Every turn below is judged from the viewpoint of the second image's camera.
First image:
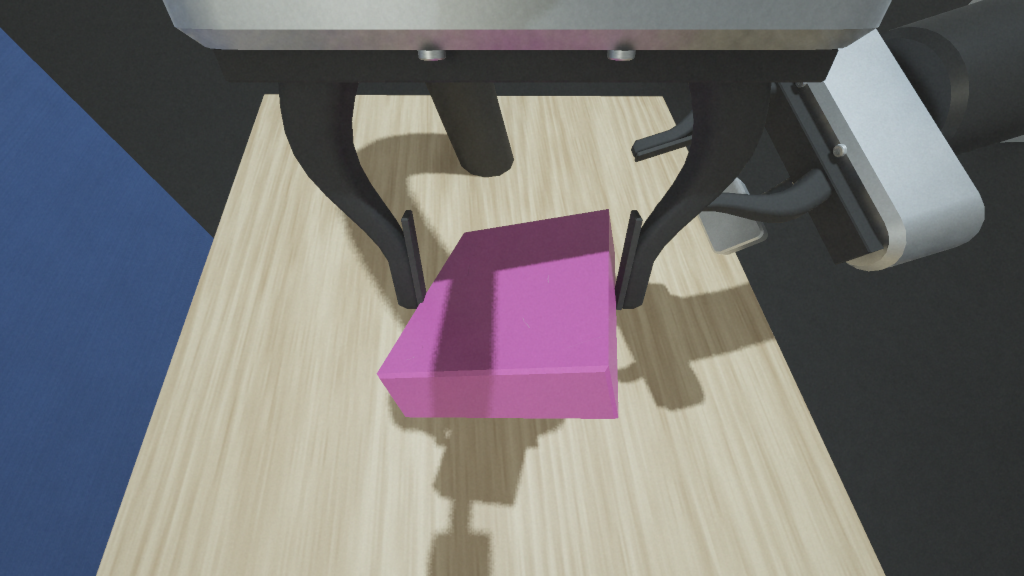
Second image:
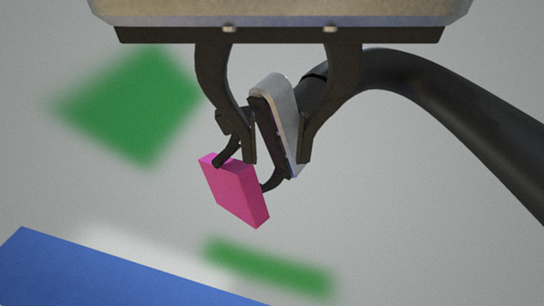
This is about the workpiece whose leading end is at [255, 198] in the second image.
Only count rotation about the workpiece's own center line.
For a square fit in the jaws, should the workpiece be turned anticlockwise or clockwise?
anticlockwise
